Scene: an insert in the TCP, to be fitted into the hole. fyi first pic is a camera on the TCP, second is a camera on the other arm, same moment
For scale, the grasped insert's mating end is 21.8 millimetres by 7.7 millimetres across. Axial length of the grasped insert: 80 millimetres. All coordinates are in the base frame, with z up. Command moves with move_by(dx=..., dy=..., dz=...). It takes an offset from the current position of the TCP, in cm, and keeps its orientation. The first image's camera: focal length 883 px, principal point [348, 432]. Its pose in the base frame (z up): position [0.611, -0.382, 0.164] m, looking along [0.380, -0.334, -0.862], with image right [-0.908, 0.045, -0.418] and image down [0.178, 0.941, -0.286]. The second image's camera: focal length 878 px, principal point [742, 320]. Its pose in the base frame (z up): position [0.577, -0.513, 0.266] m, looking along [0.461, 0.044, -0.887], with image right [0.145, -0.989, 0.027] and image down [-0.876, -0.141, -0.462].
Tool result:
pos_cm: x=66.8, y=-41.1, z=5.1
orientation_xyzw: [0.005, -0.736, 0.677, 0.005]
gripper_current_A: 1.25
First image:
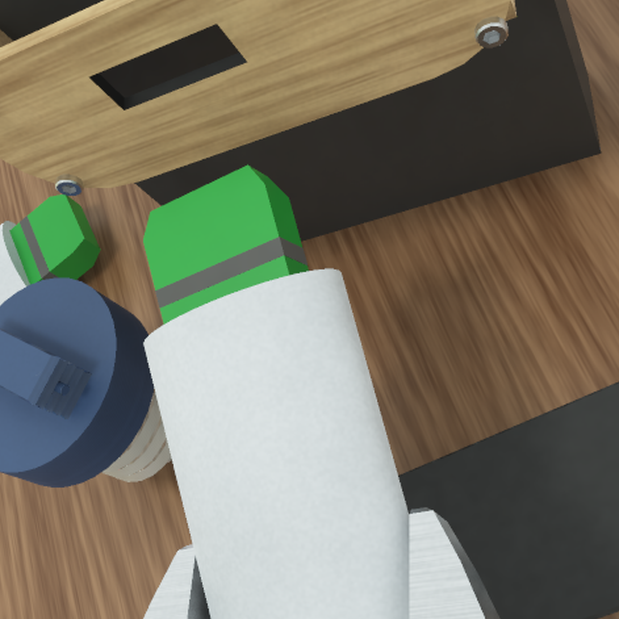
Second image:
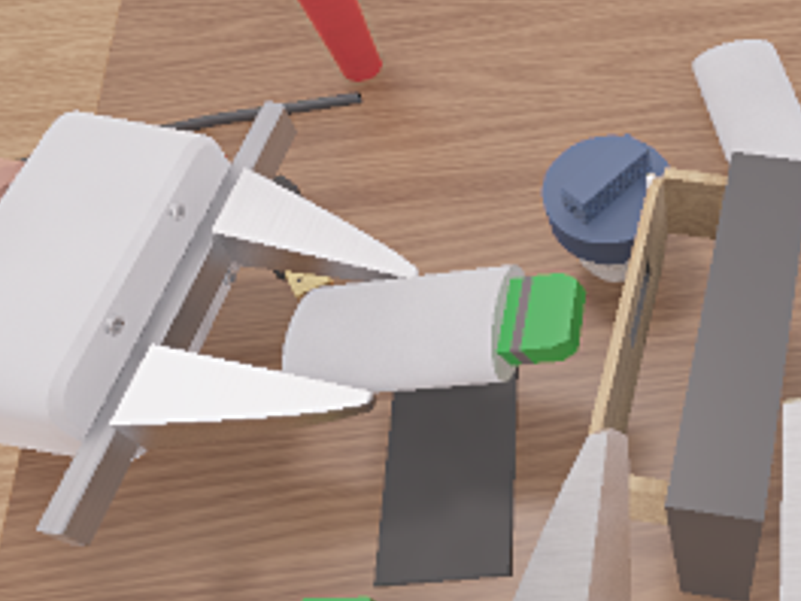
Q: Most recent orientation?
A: [0.005, -0.736, 0.677, 0.005]
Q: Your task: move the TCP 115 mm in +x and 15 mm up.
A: move_by(dx=11.5, dy=0.0, dz=1.5)
